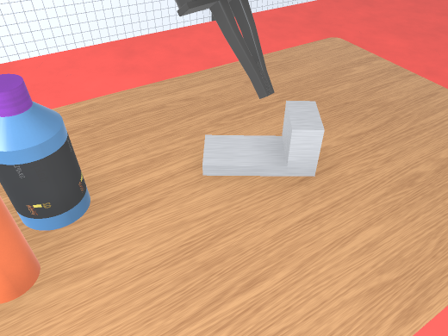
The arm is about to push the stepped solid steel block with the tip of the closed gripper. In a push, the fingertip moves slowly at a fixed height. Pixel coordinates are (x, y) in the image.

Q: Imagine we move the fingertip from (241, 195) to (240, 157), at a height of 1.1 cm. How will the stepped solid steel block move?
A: It slides, and turns clockwise by about 25° (seen from above).
